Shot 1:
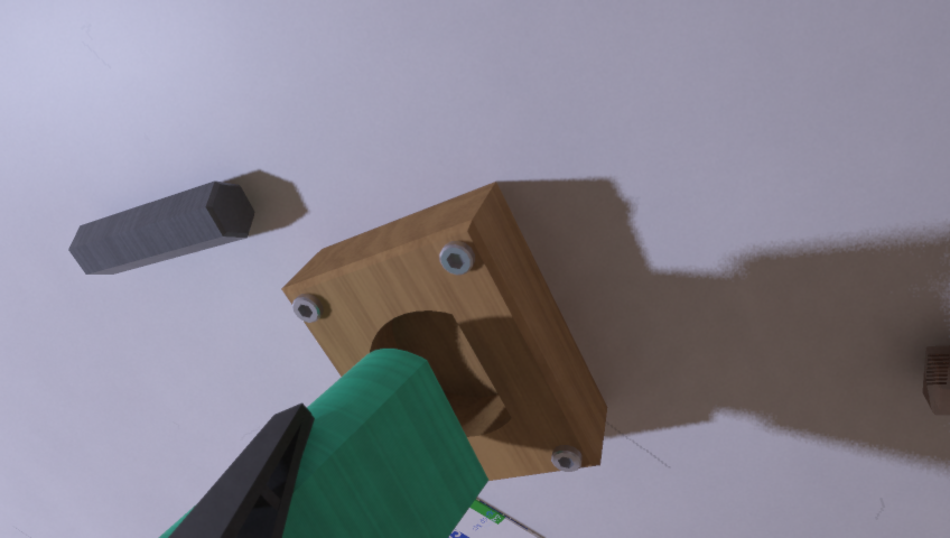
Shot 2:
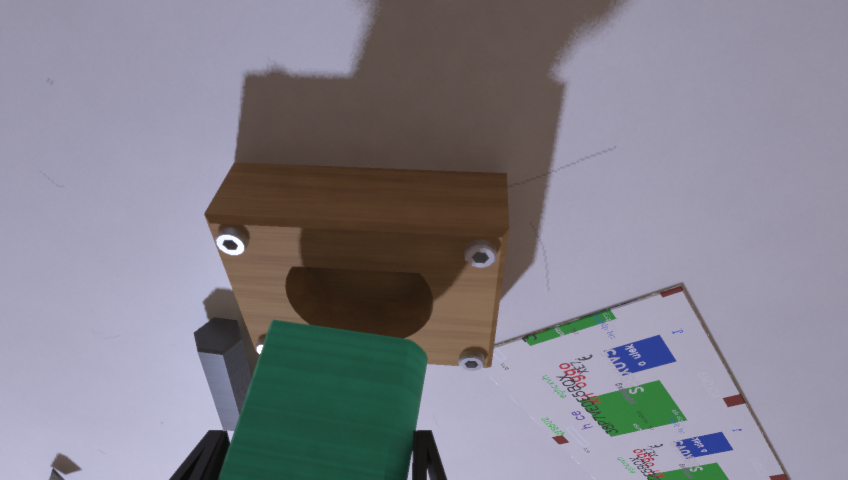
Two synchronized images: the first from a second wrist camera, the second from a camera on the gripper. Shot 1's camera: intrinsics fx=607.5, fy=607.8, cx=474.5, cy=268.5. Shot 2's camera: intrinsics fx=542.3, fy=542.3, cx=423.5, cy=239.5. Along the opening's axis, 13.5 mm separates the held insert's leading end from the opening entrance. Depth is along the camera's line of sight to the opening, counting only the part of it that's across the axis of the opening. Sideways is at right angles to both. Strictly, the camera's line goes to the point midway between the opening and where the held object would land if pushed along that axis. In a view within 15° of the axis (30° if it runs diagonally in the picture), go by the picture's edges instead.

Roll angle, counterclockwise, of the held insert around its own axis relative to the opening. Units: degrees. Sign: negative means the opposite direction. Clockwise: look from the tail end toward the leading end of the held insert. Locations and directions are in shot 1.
0.0

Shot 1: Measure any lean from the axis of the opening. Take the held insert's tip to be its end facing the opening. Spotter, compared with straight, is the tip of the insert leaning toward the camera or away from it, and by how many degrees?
Toward the camera, 8.6°

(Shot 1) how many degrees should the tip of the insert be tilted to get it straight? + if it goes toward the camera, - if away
-8.6°

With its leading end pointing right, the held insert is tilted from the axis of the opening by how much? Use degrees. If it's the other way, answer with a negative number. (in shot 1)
14.6

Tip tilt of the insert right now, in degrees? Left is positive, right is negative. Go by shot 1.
-14.6°
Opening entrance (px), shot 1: (443, 377)
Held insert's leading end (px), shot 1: (423, 420)
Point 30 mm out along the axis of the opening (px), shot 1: (391, 486)
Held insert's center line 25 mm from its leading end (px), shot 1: (337, 515)
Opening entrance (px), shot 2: (359, 299)
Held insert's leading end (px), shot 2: (348, 346)
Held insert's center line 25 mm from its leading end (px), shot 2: (318, 468)
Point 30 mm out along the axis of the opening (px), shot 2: (333, 416)
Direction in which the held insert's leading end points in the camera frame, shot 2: [0.17, -0.85, 0.50]
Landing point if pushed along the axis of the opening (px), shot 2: (359, 299)
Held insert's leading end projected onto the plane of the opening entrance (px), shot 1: (443, 377)
